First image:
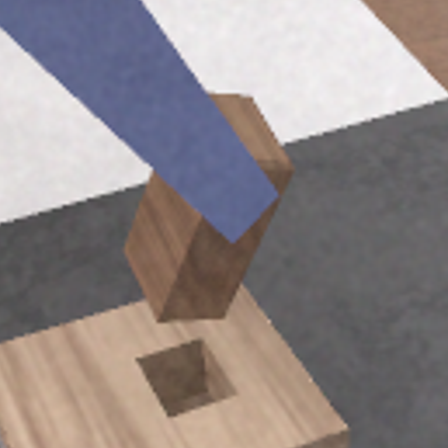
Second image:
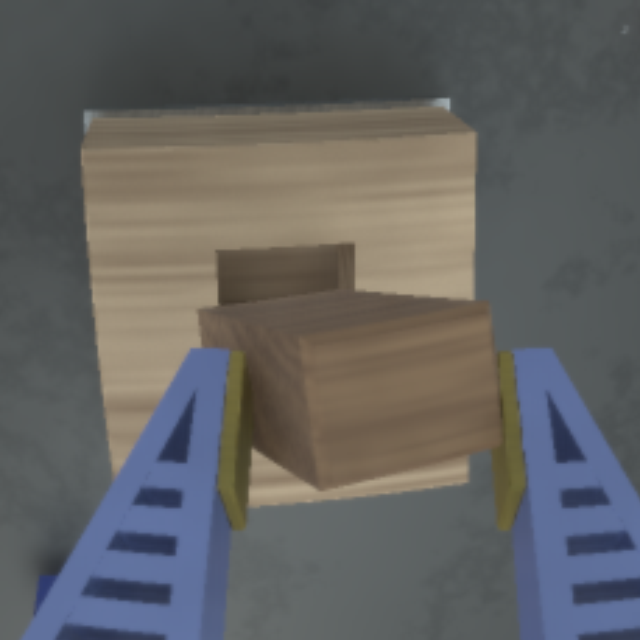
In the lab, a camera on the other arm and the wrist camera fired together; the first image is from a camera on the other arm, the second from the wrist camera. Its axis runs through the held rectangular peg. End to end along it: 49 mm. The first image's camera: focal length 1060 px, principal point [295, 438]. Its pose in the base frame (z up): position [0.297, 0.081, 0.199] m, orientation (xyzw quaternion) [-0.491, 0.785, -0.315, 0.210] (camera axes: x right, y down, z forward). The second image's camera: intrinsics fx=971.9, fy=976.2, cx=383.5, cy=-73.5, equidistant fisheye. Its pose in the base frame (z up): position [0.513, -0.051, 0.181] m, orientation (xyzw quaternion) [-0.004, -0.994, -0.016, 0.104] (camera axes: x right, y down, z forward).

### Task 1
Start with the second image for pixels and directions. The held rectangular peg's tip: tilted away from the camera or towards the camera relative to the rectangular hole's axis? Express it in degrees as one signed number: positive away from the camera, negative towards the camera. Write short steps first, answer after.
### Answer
Tip at [275, 353]
30 mm back along its center line: [347, 376]
If it were straight, that would be at [300, 452]
The difference has a component of 52.0 px towards the camera
At about 6.35 px/mm, that's 52.0 / 6.35 = 8.2 mm
Its tail end leans asin(8.2 / 30) = 16° that way, so its tip points away from the camera
=> 16
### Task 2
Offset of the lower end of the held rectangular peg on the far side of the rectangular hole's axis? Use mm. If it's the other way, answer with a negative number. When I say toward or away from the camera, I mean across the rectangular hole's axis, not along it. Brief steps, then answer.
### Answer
The second image: tip at [275, 353], rectangular hole at [287, 294]
The first image: tip at [172, 287], rectangular hole at [186, 376]
Let g be the gap along the axis, d the offset away from the second image's camera, and s the offset to the right in the second image
s ≈ -4.5 mm
In the second image it looks 8.7 mm out along the axis: 0.41 g + 0.91 d + 0.03 s = 8.7
In the first image it looks 22.1 mm out along the axis: 0.75 g - 0.31 d - 0.59 s = 22.1
Solving: g = 25.2 mm, d = -1.7 mm
=> -1.7
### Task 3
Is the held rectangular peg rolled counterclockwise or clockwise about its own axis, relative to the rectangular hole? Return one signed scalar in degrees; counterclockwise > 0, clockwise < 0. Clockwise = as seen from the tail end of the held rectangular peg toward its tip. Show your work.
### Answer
Across its tip, its midline runs from [269, 306] to [282, 400]
Matched to the rectangular hole, that would run from [270, 306] to [281, 401]
So it's rolled about 1° counterclockwise
=> 1
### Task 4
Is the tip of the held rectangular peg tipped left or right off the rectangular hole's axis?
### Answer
Left
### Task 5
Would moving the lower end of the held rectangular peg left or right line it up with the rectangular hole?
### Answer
Right
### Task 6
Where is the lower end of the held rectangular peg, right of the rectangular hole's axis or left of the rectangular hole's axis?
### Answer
Left
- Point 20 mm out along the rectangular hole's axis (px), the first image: [178, 316]
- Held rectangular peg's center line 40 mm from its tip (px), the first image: [224, 160]
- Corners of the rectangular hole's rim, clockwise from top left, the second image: [215, 250], [354, 242], [355, 335], [221, 344]
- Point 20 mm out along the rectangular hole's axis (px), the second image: [301, 341]
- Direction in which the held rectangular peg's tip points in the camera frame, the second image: [-0.41, 0.30, 0.86]
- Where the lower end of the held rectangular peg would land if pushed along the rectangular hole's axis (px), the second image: [261, 292]
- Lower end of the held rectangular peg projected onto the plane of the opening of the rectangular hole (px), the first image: [182, 364]
